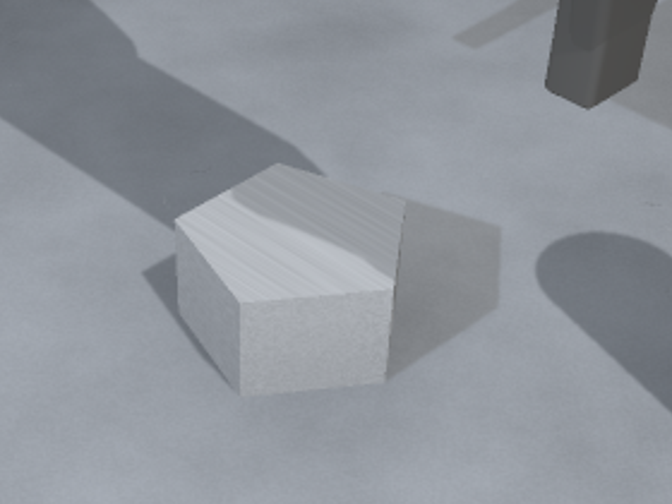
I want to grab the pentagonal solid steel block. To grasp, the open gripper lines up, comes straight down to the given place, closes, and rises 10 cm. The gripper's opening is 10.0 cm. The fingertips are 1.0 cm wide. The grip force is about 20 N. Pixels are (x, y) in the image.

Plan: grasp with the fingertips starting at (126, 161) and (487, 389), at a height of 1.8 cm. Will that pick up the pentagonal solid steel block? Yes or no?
Yes
